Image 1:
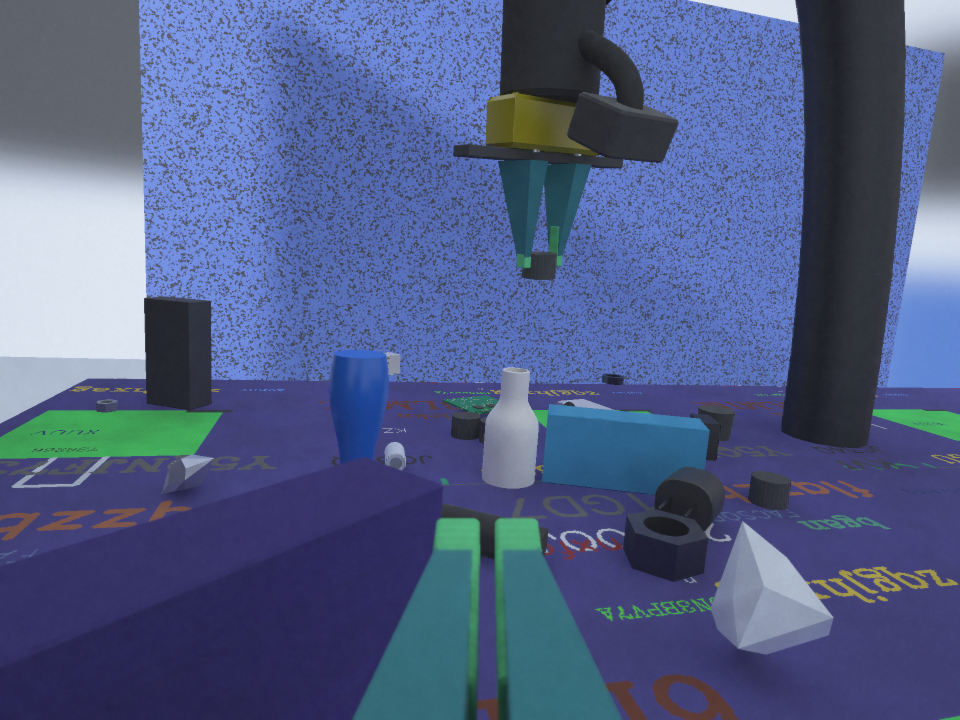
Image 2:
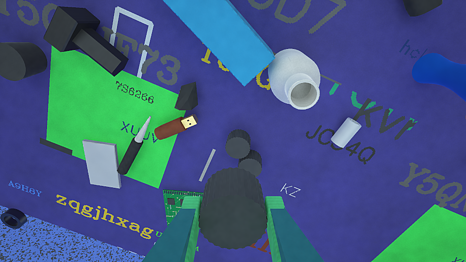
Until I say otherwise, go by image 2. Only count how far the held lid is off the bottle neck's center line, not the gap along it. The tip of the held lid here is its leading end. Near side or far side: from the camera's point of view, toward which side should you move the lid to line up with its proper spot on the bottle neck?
Near side
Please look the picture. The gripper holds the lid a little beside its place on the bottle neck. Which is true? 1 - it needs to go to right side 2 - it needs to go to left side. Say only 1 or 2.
1
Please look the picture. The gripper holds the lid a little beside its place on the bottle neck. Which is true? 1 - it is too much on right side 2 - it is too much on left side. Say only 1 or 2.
2
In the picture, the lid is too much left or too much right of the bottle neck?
Too much left
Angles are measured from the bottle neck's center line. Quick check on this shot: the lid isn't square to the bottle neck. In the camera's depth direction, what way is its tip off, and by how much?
Away from the camera, 2.7°
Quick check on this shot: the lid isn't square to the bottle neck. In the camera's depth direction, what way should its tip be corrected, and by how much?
Toward the camera, 2.7°
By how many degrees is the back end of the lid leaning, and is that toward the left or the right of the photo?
6.0°, toward the right.
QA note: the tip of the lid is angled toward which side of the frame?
Left
